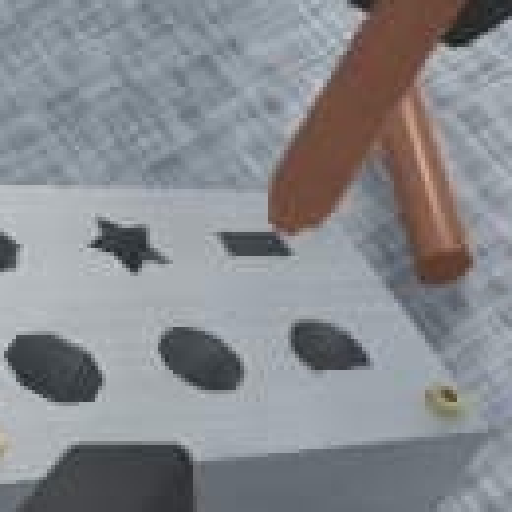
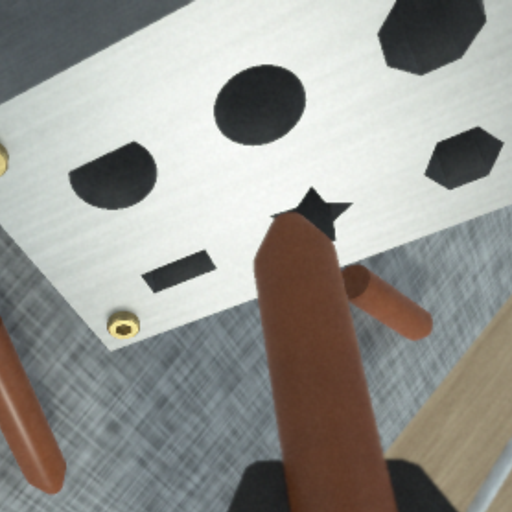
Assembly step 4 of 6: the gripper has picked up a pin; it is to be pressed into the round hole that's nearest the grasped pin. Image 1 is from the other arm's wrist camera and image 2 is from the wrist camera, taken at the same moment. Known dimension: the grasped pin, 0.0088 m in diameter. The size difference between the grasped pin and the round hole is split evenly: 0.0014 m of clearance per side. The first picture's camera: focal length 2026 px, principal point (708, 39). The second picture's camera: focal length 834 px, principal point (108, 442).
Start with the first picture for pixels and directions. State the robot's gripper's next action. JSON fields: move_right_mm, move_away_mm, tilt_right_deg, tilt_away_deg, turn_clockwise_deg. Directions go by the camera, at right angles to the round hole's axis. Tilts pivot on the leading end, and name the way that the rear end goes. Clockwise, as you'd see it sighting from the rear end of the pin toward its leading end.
{"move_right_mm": 0.1, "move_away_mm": 0.9, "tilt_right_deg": 0, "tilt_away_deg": 0, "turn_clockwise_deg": 0}
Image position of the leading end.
(282, 224)
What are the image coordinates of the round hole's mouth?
(201, 359)
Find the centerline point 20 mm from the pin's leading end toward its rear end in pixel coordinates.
(361, 96)
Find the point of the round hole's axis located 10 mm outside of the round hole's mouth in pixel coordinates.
(237, 299)
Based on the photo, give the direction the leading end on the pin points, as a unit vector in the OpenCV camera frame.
[-0.53, 0.78, 0.34]
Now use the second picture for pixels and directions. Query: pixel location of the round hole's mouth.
(259, 107)
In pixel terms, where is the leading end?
(287, 226)
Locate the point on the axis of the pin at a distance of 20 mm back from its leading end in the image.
(315, 369)
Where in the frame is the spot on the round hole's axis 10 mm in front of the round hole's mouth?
(269, 158)
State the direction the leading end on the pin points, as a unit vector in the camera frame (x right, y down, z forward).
[-0.01, -0.83, 0.55]
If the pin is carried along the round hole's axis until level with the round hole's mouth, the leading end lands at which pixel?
(263, 100)
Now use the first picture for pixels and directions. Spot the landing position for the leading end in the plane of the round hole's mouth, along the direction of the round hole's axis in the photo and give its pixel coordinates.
(198, 362)
